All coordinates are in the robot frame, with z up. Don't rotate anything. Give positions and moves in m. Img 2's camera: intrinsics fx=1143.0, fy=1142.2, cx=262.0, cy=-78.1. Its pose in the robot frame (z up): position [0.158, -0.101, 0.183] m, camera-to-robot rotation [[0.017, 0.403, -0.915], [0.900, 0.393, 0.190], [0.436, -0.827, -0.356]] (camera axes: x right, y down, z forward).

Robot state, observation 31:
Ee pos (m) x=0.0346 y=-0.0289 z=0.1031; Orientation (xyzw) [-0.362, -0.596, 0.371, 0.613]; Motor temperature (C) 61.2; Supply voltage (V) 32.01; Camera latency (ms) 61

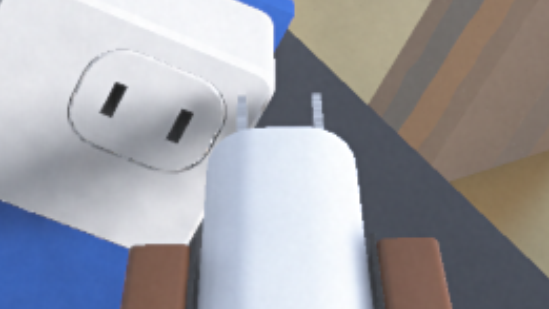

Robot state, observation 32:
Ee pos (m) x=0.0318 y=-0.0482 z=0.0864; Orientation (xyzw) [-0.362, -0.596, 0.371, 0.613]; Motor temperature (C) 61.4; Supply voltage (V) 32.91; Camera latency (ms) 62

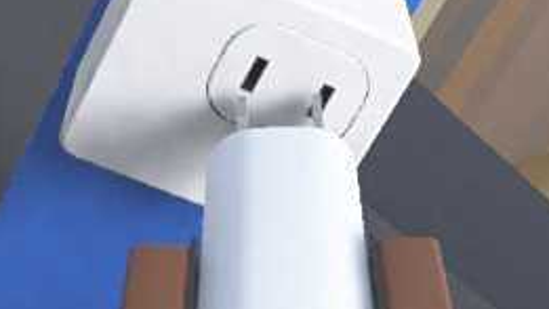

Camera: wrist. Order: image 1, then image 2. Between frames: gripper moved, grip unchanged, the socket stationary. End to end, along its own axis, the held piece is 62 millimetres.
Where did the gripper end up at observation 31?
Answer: x=0.0346 y=-0.0289 z=0.1031

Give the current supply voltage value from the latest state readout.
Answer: 32.91 V

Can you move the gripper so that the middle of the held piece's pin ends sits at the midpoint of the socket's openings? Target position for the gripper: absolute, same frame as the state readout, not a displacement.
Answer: x=0.0306 y=-0.0483 z=0.0900
